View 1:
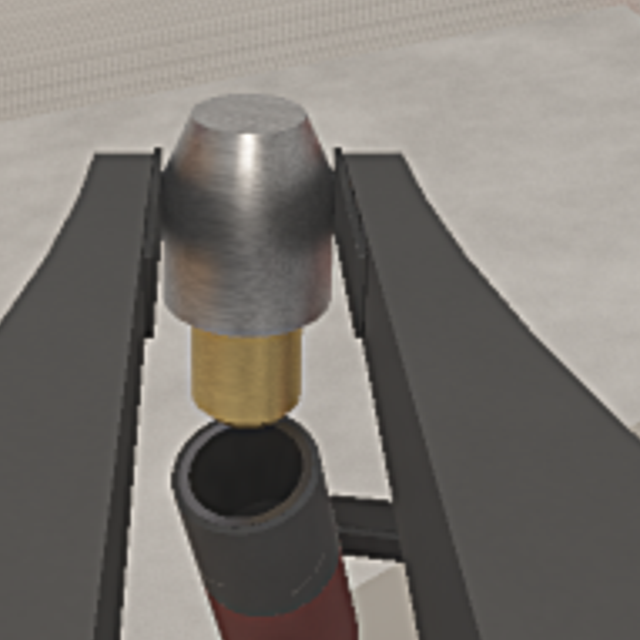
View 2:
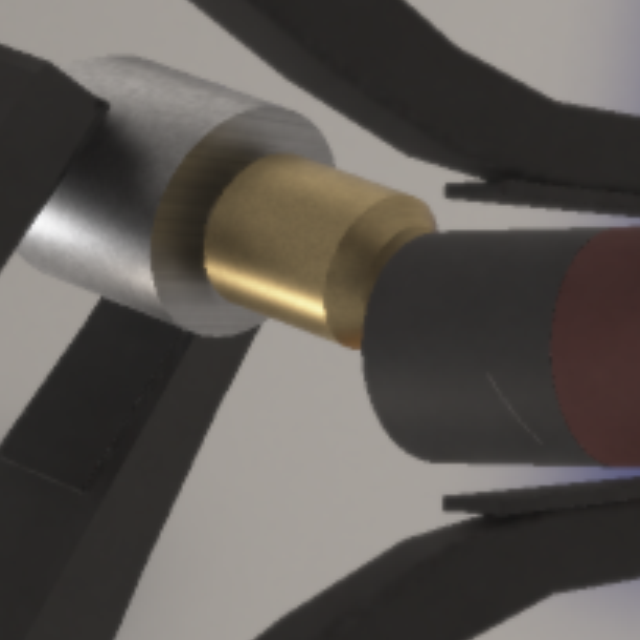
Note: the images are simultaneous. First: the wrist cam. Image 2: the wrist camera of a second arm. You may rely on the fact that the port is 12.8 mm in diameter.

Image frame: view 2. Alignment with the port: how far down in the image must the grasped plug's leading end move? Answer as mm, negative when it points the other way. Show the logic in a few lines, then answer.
Leading end at (404, 280), port at (445, 347)
Gap along the axis ≈ 4.4 mm
Pushed straight in, it lands at (454, 279)
Its miss has a component of 67.5 px up in the image
Scale that way ≈ 13.9 px/mm
Offset = 67.5 / 13.9 = 4.9 mm
Answer: 4.9
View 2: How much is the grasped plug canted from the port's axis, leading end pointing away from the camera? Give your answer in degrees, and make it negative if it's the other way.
4
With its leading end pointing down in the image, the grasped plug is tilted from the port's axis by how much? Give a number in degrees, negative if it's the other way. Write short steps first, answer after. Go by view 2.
Leading end at (404, 280)
30 mm back along its center line: (81, 160)
If it were straight, that would be at (90, 285)
The difference has a component of 123.5 px up in the image
At about 12.89 px/mm, that's 123.5 / 12.89 = 9.6 mm
Its tail end leans asin(9.6 / 30) = 19° that way, so its leading end points down in the image
Answer: 19
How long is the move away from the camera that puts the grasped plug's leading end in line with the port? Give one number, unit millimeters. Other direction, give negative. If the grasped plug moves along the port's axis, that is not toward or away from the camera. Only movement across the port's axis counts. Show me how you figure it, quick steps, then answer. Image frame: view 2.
View 2: leading end at (404, 280), port at (445, 347)
View 1: leading end at (245, 407), port at (245, 469)
Let g be the gap along the axis, d the offset away from view 2's camera, and s the offset downward in view 2
s ≈ -4.9 mm
In view 2 it looks 2.9 mm out along the axis: 0.77 g - 0.64 d - 0.02 s = 2.9
In view 1 it looks 6.3 mm out along the axis: 0.64 g + 0.43 d - 0.64 s = 6.3
Solving: g = 4.4 mm, d = 0.9 mm
Answer: -0.9
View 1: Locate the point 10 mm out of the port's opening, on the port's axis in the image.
(228, 408)
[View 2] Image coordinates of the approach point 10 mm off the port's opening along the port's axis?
(333, 347)
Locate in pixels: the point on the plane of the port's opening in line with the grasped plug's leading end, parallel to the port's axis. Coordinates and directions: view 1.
(252, 433)
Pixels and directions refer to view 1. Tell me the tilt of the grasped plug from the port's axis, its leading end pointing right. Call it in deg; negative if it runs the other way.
-13
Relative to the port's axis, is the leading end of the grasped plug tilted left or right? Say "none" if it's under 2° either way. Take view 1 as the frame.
Left
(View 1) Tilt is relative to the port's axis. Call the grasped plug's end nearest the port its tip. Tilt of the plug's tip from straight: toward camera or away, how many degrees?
Toward, 14°
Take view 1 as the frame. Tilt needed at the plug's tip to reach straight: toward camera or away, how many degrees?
Away, 14°
